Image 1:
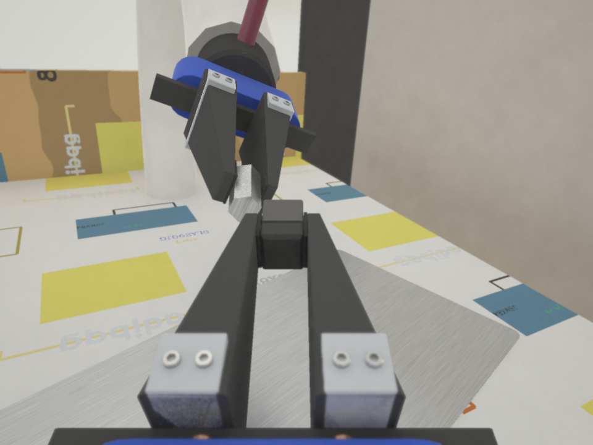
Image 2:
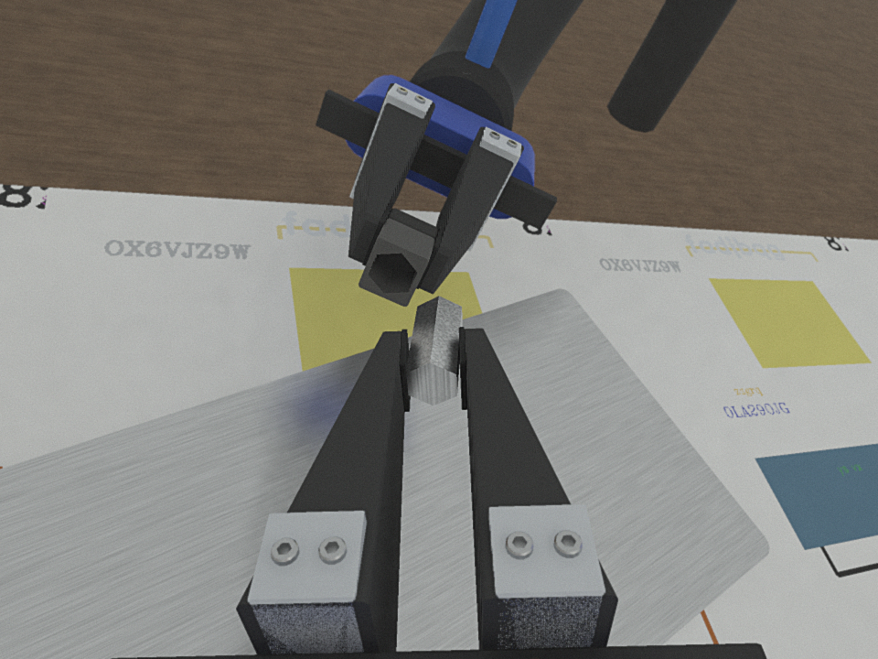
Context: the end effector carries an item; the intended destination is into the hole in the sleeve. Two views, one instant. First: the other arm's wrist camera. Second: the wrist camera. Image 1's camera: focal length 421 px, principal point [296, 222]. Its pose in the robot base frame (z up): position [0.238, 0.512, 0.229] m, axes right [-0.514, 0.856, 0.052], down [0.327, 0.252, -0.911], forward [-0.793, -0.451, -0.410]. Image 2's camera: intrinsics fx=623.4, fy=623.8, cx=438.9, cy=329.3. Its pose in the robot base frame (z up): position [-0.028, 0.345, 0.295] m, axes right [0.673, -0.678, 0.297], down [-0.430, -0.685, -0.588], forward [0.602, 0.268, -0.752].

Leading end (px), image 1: [244, 209]
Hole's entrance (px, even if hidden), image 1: [283, 217]
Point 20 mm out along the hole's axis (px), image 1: [284, 192]
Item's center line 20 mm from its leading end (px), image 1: [245, 187]
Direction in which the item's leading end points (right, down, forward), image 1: [0.08, 0.59, -0.80]
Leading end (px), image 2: [440, 316]
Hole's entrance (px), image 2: [392, 273]
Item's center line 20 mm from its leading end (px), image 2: [434, 358]
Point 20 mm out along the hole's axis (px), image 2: [379, 306]
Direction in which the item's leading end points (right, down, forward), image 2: [0.08, -0.62, 0.78]
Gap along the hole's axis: 8.5 mm
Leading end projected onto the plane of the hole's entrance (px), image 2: [443, 302]
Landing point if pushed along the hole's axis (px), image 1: [242, 220]
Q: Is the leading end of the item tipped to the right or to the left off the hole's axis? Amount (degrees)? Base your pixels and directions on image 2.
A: Left, 4.4°
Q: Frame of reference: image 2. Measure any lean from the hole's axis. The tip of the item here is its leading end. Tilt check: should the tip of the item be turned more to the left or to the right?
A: right
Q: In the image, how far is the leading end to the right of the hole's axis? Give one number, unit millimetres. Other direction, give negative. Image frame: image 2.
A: 18.3
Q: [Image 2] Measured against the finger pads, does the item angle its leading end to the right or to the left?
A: Right
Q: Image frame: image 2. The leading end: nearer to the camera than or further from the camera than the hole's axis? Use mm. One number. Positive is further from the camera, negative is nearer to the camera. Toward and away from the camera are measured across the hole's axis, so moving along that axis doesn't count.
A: 4.4
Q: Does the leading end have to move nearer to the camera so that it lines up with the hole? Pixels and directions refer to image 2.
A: Yes
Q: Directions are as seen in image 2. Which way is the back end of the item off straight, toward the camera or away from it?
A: Away from the camera, by 3.0°.
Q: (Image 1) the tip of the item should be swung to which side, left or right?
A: left
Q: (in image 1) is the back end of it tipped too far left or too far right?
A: left
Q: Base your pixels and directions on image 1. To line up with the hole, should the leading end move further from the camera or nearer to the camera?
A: Nearer
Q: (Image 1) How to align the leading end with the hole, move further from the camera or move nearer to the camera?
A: Nearer
